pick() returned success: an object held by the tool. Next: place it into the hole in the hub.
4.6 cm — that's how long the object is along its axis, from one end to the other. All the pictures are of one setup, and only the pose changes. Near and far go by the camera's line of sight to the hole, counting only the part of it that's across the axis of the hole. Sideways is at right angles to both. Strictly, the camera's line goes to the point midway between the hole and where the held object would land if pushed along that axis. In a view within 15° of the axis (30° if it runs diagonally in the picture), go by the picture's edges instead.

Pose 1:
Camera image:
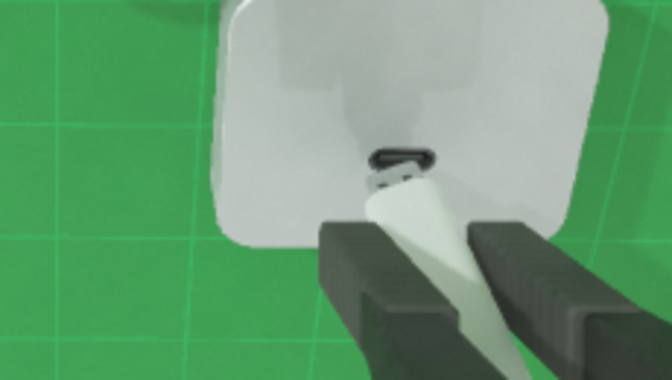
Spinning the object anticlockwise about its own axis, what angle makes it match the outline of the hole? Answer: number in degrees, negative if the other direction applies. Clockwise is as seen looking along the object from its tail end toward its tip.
-24
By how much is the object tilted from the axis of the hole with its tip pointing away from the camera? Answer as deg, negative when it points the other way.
0
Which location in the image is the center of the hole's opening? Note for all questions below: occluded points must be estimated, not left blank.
[402, 160]

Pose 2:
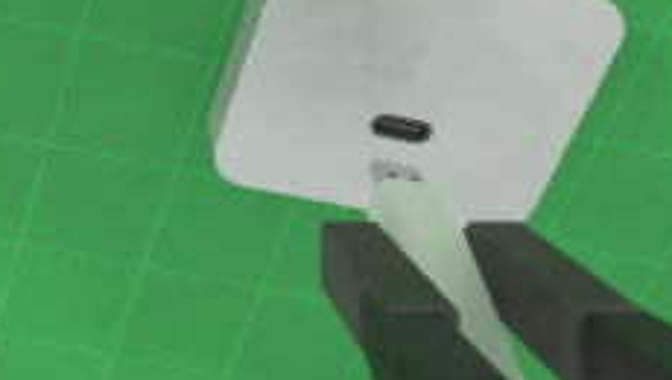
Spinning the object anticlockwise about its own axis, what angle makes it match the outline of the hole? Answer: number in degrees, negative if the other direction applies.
2
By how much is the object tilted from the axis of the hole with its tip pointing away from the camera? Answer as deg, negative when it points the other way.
-1
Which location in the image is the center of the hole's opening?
[401, 128]

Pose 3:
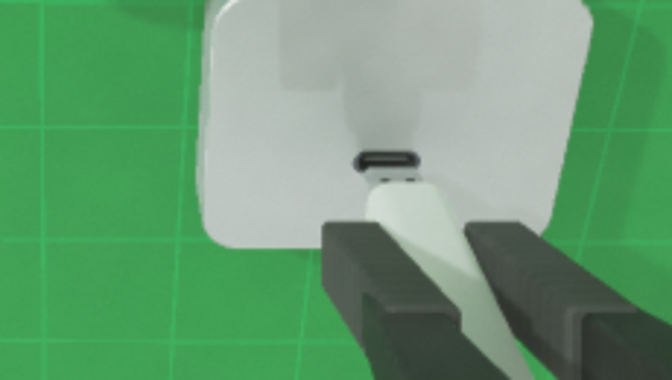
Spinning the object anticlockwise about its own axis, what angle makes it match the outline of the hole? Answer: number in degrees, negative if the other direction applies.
0
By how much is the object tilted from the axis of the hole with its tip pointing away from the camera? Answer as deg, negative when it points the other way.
0
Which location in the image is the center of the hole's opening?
[386, 162]

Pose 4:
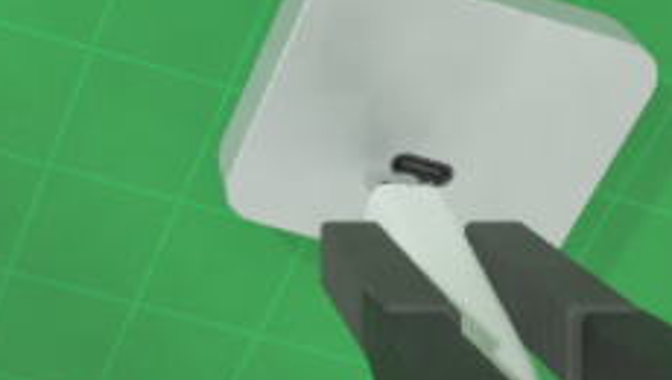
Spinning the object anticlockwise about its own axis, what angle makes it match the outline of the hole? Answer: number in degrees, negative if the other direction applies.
-11
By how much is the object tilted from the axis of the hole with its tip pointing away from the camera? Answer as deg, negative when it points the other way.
2
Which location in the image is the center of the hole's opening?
[422, 169]
